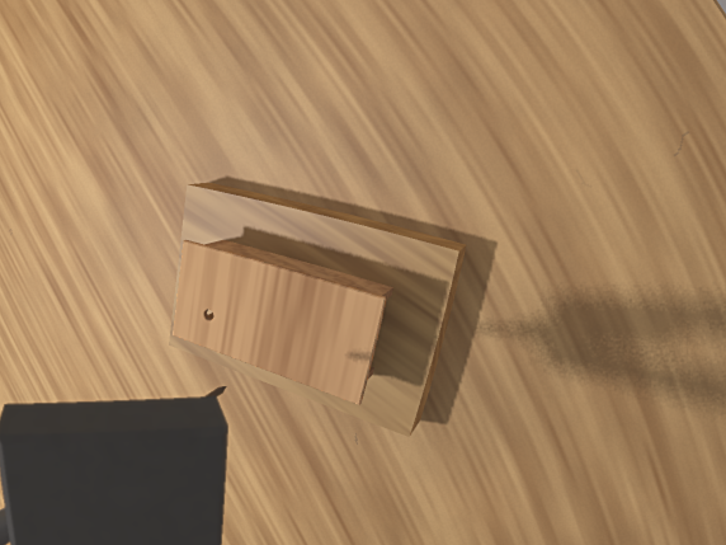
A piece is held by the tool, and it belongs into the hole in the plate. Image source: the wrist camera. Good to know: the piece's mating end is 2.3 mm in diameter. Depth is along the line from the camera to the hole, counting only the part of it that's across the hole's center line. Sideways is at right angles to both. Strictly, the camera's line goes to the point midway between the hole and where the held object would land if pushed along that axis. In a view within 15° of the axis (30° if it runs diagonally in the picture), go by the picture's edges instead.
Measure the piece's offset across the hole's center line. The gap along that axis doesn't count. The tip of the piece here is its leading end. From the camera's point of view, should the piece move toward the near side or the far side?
Toward the far side.
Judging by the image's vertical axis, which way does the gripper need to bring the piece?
Up
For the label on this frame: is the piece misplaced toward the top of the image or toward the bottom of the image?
Bottom
